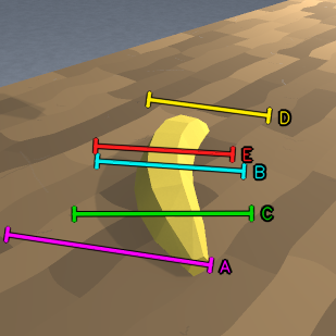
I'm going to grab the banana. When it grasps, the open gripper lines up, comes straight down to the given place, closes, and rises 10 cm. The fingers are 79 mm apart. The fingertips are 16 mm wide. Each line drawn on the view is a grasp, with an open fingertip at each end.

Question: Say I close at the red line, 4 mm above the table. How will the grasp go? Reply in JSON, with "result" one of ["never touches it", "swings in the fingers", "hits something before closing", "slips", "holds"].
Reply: {"result": "holds"}
